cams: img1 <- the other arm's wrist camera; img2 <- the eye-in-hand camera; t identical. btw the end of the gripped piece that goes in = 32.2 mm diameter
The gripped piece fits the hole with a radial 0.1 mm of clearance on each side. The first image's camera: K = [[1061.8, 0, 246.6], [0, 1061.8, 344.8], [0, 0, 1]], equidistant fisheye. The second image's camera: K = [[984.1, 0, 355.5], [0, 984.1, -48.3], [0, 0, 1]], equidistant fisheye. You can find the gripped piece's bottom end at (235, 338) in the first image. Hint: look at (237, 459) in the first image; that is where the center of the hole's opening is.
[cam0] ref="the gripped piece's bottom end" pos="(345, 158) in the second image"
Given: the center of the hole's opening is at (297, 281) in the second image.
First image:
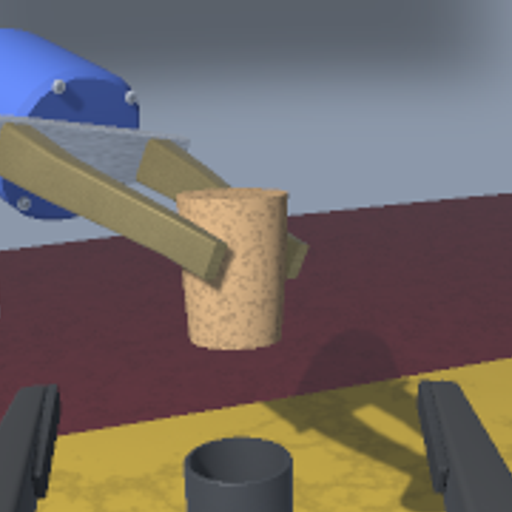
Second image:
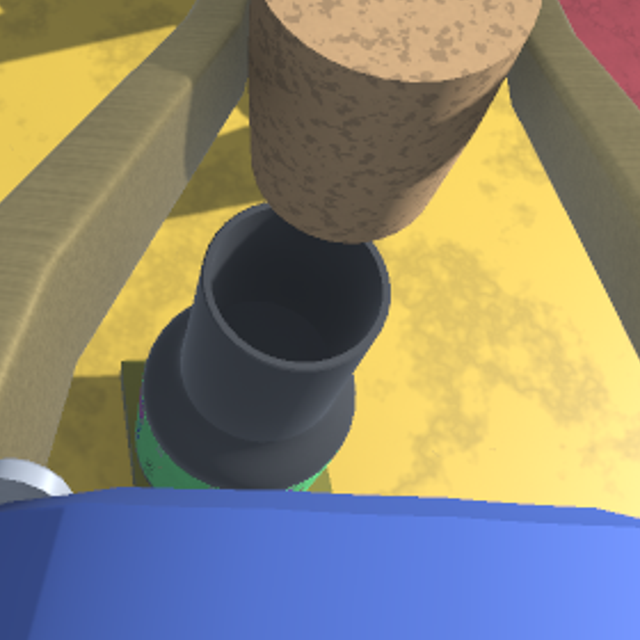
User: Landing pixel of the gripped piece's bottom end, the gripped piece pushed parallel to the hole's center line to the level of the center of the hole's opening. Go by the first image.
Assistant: (240, 459)

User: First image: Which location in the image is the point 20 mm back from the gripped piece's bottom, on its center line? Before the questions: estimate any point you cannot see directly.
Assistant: (234, 275)

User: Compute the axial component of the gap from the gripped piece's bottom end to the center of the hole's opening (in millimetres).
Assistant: 42.0

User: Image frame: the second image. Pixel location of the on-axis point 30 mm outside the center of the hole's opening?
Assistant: (332, 202)

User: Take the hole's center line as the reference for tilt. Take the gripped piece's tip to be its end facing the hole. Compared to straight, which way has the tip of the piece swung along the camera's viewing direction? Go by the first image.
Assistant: Toward the camera

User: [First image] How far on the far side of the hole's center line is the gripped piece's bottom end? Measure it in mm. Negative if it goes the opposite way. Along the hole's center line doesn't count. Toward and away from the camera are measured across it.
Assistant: -0.1

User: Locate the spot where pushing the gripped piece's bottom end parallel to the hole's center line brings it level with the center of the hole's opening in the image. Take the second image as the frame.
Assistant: (295, 277)

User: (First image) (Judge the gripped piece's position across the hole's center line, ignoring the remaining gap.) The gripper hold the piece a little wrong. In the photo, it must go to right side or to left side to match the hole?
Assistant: Left side

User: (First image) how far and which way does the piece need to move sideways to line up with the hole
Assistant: 1.0 mm left

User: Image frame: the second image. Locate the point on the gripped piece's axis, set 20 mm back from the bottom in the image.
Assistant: (366, 84)
